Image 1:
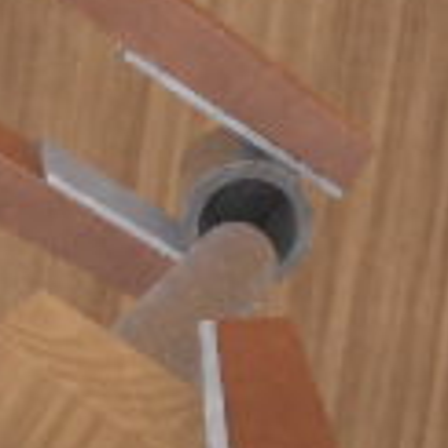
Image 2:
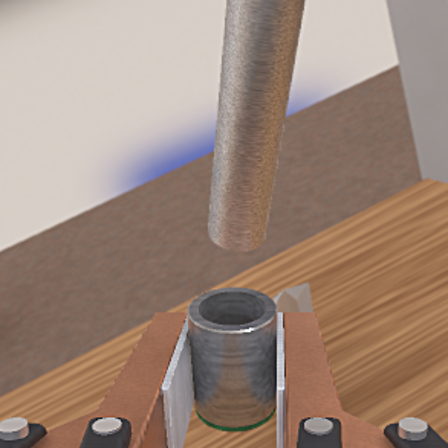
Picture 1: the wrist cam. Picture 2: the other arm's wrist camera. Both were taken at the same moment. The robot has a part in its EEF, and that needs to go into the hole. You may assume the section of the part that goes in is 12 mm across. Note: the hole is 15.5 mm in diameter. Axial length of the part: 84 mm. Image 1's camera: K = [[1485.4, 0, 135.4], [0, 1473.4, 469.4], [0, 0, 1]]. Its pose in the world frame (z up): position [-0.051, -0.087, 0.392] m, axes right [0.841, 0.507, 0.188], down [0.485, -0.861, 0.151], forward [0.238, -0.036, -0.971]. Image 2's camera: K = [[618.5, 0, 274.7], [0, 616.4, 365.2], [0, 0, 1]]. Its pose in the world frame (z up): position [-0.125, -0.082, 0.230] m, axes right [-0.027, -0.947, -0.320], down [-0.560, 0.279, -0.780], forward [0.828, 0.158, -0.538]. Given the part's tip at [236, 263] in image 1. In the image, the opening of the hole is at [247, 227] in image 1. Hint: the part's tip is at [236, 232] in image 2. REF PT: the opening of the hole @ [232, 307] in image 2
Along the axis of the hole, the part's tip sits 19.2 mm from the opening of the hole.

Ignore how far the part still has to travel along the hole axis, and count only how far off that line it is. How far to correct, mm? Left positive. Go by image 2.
1.4 mm
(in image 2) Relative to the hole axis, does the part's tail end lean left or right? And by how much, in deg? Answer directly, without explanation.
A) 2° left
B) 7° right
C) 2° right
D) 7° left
B
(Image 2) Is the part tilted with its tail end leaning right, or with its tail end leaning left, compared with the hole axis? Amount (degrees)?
7° right
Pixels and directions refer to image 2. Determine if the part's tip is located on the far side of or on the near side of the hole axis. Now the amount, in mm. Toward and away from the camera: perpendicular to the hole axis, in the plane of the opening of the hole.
2.4 mm to the near side
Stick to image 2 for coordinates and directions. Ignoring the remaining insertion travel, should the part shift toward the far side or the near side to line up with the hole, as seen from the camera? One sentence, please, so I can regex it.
It should shift toward the far side.
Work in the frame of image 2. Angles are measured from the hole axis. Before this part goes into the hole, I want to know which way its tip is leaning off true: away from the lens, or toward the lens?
Away from the lens
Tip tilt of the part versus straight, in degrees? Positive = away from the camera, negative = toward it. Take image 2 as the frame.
+14°
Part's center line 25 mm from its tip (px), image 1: [192, 313]
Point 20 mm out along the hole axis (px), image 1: [256, 264]
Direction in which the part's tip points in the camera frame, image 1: [0.28, -0.38, 0.88]
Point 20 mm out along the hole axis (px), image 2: [229, 224]
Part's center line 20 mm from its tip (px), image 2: [247, 144]
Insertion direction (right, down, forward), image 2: [-0.01, 0.82, 0.58]
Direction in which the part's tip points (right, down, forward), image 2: [-0.15, 0.65, 0.75]
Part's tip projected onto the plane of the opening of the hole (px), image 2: [239, 313]
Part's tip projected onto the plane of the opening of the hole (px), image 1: [229, 227]
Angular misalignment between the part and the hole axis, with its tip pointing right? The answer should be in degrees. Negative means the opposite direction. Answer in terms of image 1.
15
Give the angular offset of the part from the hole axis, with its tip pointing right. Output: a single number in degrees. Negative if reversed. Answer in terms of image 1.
15
